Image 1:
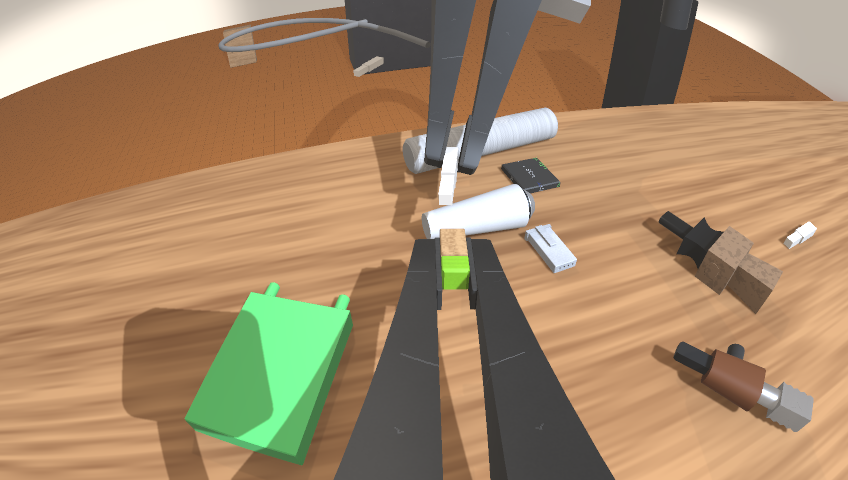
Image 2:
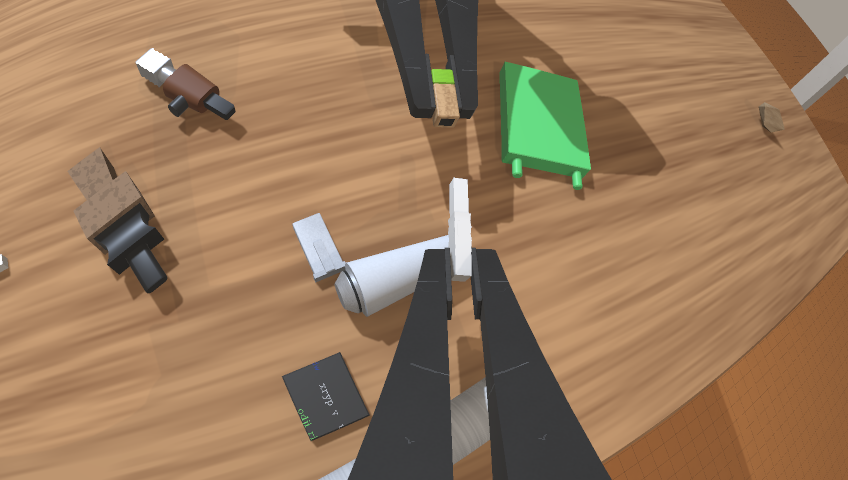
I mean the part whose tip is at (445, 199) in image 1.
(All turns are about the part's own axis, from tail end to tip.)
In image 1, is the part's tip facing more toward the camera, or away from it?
Toward

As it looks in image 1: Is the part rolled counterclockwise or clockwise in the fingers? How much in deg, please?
Counterclockwise, 15 degrees

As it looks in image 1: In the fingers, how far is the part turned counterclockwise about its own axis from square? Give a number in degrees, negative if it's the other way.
15
